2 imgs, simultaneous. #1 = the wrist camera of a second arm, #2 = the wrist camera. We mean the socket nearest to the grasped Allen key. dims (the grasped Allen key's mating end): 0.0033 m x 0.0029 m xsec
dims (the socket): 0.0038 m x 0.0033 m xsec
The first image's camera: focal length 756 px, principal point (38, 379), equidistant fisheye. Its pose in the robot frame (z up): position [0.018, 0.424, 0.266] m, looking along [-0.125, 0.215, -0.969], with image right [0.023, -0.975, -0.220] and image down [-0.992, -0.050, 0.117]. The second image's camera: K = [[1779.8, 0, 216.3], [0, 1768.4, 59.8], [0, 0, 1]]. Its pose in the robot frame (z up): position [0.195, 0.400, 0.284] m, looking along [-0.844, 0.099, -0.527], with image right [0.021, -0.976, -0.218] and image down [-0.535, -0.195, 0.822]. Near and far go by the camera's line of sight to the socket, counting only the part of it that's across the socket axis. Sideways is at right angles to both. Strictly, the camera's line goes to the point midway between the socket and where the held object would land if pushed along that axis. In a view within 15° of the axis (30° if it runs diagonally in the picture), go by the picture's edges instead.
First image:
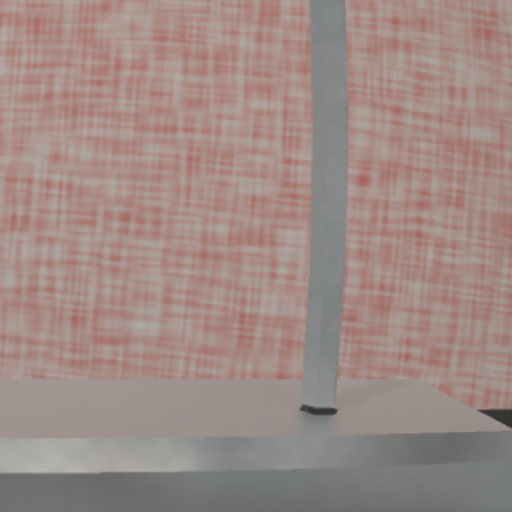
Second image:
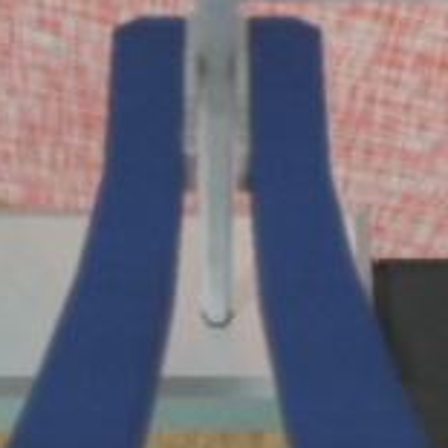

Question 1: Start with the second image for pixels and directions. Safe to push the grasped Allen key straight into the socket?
Yes. It's lined up and straight, so push it straight in.
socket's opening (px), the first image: (318, 409)
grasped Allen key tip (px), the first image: (317, 405)
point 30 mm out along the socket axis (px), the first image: (331, 59)
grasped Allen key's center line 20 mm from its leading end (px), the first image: (329, 172)
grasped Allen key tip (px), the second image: (216, 311)
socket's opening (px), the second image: (217, 313)
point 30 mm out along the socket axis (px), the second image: (217, 217)
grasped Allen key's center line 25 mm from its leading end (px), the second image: (216, 231)
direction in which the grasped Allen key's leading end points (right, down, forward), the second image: [0.00, 0.45, 0.89]
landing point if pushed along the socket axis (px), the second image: (216, 312)
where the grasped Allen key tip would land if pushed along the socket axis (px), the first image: (317, 409)
